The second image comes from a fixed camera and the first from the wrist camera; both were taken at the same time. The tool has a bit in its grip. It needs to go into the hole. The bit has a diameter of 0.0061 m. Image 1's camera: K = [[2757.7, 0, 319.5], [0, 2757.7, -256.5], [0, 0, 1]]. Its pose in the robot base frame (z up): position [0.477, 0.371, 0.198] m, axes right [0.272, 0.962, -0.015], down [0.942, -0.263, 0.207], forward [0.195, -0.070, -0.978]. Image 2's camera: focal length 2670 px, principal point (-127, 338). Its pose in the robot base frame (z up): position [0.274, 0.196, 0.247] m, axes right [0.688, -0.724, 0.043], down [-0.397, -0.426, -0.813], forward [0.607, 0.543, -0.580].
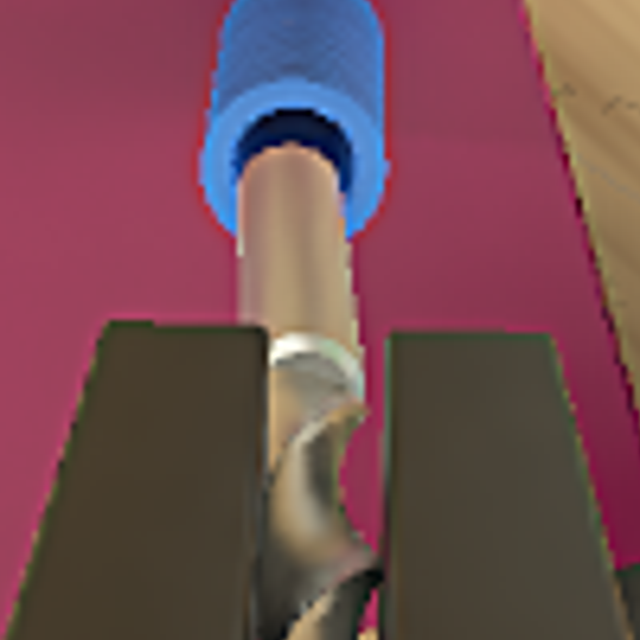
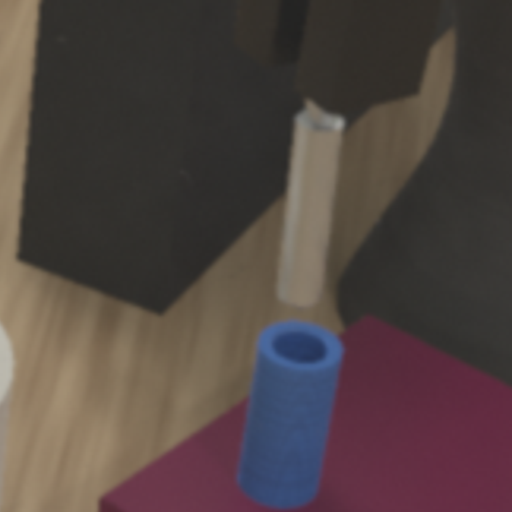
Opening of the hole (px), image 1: (293, 168)
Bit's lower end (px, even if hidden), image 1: (288, 190)
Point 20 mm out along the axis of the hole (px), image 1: (284, 299)
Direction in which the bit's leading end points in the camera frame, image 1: [-0.04, -0.21, 0.98]
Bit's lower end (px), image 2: (298, 298)
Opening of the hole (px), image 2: (300, 345)
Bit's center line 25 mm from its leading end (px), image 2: (318, 134)
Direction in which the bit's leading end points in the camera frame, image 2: [-0.02, 0.84, 0.54]
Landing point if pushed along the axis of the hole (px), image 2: (290, 349)
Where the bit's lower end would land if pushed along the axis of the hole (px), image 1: (292, 140)
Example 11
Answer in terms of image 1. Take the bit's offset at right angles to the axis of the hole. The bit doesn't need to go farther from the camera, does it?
Yes, it does.
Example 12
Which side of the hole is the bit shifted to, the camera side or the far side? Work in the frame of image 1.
The camera side, 2 mm.
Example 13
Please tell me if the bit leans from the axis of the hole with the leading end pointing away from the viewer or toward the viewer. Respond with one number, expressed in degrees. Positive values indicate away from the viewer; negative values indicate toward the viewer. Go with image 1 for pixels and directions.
0
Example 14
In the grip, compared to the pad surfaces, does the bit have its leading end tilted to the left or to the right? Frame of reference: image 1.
Left
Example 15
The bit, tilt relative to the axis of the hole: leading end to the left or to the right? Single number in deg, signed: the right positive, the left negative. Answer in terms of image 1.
-3
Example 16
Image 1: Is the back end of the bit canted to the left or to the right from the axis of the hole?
Right
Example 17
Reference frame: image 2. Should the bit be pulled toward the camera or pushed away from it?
pushed
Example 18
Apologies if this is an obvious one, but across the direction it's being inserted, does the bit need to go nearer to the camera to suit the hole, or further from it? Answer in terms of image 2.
further
